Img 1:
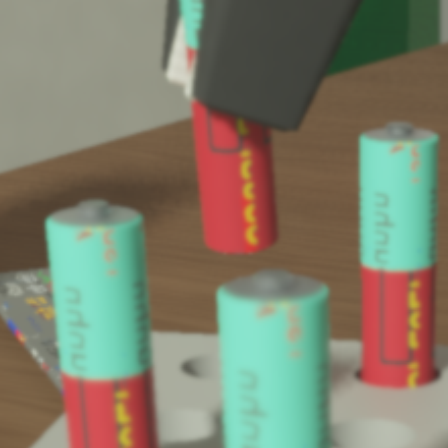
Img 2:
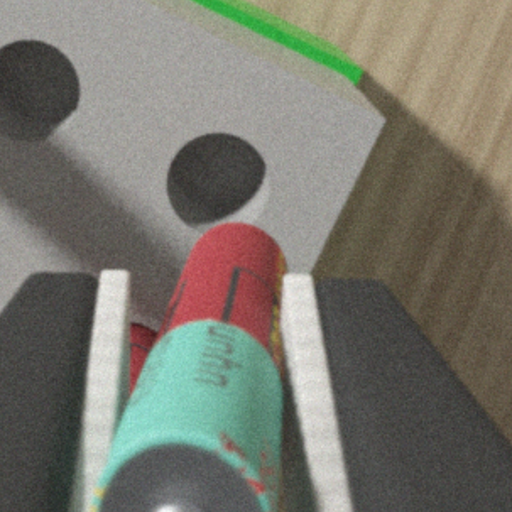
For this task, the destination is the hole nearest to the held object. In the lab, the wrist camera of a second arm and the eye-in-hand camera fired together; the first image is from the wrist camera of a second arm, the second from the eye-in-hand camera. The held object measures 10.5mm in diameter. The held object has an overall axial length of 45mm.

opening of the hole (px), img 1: (223, 366)
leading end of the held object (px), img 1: (242, 241)
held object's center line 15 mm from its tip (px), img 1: (233, 134)
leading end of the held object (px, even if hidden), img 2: (237, 272)
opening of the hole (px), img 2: (218, 184)
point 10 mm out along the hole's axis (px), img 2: (221, 211)
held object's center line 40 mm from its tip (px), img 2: (189, 490)
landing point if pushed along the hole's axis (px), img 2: (229, 215)
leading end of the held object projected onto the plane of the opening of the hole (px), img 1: (247, 360)

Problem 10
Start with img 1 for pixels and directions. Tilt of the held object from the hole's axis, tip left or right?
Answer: right

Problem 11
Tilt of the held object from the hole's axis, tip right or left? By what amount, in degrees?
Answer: right, 2°

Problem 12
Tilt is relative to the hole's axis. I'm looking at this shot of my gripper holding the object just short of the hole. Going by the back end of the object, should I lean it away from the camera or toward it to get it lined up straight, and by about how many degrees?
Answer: Away from the camera, 8°

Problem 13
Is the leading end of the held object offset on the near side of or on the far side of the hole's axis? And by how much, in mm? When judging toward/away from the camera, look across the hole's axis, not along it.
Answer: far side, 2.2 mm

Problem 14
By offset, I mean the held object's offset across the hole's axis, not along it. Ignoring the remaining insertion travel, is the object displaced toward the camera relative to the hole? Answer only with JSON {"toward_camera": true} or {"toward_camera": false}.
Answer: {"toward_camera": false}
